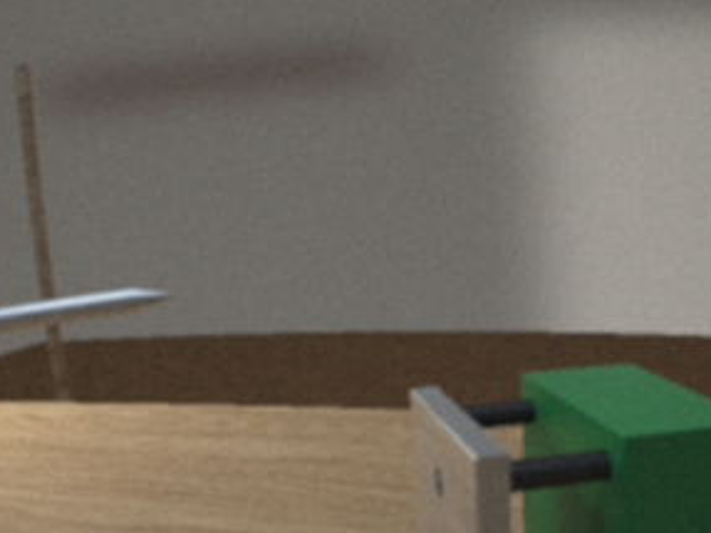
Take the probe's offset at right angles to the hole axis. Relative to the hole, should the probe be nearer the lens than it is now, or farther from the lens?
Farther
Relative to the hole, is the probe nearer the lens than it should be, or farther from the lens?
Nearer
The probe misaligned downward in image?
No
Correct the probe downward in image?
Yes
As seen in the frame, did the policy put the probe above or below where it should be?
Above
